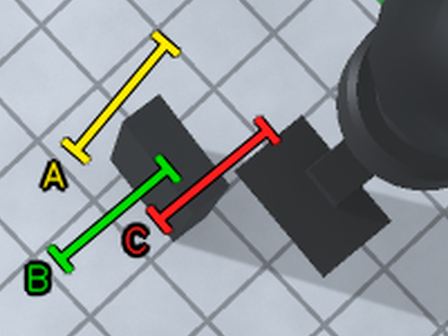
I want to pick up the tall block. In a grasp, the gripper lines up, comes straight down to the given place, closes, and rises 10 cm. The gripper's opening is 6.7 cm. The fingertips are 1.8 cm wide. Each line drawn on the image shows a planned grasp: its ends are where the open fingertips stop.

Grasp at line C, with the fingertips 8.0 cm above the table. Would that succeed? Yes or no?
Yes
